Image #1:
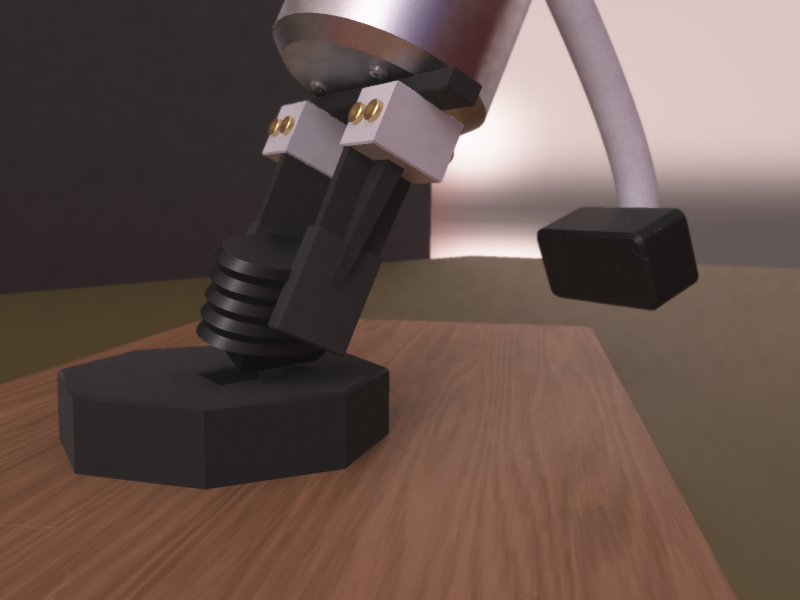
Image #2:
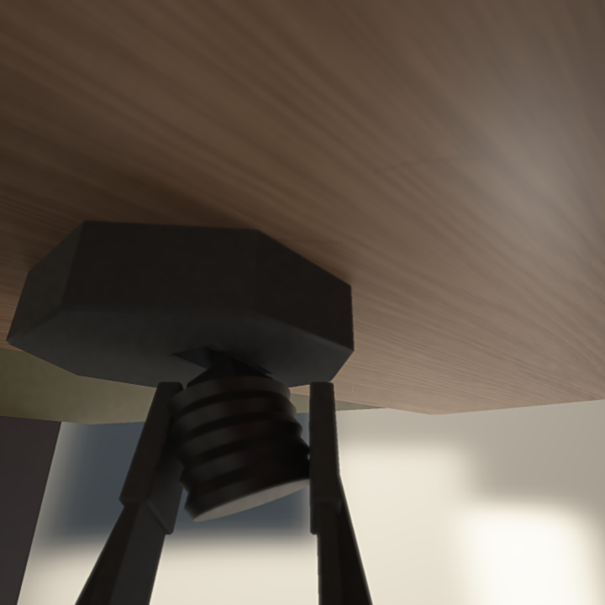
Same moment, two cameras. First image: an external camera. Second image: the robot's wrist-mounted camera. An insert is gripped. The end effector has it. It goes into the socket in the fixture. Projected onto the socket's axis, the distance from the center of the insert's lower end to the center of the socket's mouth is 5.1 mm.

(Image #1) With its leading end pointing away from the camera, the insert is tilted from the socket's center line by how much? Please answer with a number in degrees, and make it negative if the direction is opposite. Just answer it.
16

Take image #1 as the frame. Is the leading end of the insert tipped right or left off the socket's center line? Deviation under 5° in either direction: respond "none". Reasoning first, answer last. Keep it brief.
Leading end at (264, 354)
30 mm back along its center line: (290, 256)
If it were straight, that would be at (263, 247)
The difference has a component of 25.8 px right
At about 3.7 px/mm, that's 25.8 / 3.7 = 7.0 mm
Its rear end leans asin(7.0 / 30) = 13° that way, so its leading end points left
Final answer: Left

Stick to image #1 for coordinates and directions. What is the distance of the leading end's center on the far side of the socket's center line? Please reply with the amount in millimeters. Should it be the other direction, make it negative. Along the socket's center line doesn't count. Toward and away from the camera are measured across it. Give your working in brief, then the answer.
Image #1: leading end at (264, 354), socket at (248, 371)
Image #2: leading end at (229, 378), socket at (219, 363)
Let g be the gap along the axis, d the offset away from image #1's camera, and s the offset to the right in image #1
s ≈ 4.3 mm
In image #1 it looks 4.6 mm out along the axis: 0.98 g + 0.19 d = 4.6
In image #2 it looks 3.2 mm across the axis (right is positive): -0.99 d + 0.17 s = 3.2
Solving: g = 5.2 mm, d = -2.5 mm
Final answer: -2.5
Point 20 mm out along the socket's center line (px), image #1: (248, 301)
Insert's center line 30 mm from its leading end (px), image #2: (259, 492)
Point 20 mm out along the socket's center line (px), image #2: (212, 436)
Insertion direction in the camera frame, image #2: [0.01, -0.92, 0.39]
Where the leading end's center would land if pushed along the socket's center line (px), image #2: (231, 360)
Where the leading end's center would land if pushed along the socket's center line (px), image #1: (264, 372)

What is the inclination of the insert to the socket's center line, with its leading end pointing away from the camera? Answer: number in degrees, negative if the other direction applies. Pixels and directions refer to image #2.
11

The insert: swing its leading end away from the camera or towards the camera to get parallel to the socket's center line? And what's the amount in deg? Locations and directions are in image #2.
Towards, 11°
